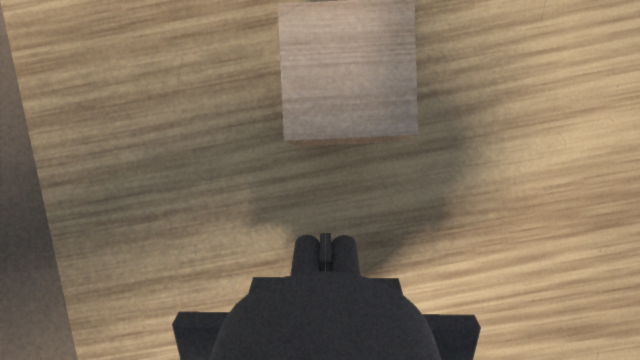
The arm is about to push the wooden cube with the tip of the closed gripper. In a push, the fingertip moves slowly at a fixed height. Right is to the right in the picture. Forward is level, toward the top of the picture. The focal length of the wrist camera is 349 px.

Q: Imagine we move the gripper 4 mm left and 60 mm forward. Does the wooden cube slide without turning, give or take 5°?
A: No.

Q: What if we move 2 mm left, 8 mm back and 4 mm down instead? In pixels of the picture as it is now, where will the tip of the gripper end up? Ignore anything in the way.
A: (321, 266)

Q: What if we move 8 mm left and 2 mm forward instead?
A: (307, 246)

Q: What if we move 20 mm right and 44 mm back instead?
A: (370, 348)

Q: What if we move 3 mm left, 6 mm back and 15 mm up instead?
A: (317, 275)

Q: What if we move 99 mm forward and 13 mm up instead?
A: (325, 3)

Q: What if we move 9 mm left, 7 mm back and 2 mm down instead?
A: (304, 263)
